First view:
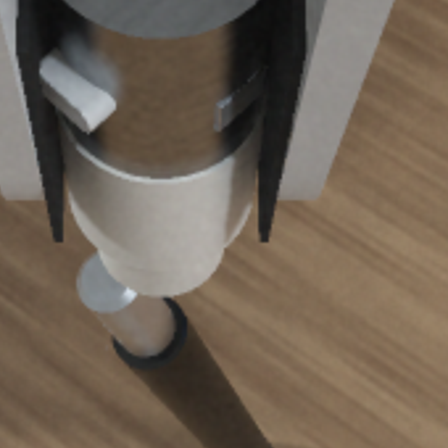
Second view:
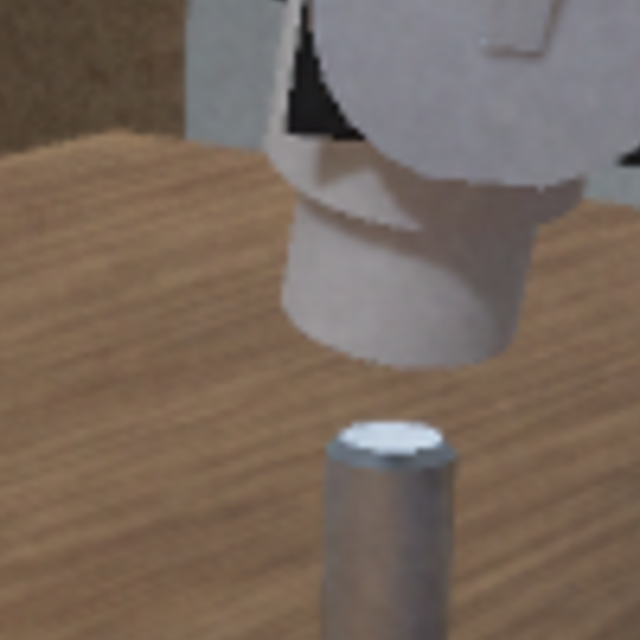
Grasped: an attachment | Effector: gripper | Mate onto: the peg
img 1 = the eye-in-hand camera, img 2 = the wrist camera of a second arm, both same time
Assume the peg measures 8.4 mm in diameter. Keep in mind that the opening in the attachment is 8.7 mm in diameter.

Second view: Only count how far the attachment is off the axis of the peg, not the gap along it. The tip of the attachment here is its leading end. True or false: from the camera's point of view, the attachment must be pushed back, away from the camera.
True
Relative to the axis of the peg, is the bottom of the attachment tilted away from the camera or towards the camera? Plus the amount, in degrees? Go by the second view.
14° away
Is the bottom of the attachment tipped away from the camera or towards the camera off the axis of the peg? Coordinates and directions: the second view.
Away
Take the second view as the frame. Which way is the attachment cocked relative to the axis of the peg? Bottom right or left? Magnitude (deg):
7° left
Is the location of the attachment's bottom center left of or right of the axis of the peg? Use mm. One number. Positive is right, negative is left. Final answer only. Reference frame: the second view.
+0.2
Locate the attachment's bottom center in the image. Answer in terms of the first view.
(161, 238)
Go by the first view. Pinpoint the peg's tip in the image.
(106, 276)
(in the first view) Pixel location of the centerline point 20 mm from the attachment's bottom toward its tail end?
(161, 124)
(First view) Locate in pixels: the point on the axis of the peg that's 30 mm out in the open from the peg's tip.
(11, 157)
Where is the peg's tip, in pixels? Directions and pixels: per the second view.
(391, 436)
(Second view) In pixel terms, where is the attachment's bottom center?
(398, 315)
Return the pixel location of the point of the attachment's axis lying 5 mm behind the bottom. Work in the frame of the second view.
(411, 241)
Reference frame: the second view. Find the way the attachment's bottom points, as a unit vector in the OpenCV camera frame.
[-0.06, 0.84, 0.53]
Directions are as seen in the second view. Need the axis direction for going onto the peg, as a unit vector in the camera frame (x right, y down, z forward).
[0.02, 0.95, 0.30]
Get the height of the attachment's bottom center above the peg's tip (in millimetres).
10.4
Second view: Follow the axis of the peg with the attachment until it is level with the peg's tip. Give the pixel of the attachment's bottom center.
(392, 480)
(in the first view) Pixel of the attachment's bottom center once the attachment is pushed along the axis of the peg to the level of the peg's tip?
(182, 274)
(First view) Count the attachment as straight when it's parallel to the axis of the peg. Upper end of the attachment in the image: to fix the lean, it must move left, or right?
left
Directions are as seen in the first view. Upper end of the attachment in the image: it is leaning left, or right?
right
